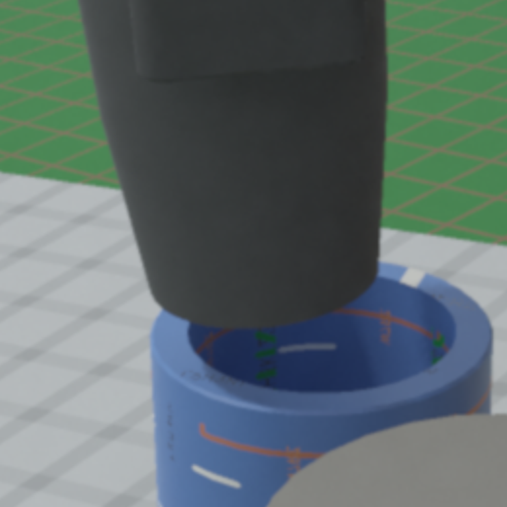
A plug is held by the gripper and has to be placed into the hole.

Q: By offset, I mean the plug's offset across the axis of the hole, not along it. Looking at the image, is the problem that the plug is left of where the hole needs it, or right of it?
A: It's left of it.
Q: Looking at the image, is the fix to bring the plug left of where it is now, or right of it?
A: The fix is to bring it right.
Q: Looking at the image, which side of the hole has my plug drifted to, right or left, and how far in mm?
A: Left, 6.8 mm
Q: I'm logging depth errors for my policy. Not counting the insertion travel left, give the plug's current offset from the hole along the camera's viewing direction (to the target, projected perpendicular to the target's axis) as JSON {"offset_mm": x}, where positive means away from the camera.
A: {"offset_mm": -6.1}
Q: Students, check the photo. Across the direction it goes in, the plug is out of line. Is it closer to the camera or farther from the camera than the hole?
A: Closer
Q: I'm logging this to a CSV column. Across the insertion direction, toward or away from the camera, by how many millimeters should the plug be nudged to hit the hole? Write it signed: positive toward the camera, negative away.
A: -6.1
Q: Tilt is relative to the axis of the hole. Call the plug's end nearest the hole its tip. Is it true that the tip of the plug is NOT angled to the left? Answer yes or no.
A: yes
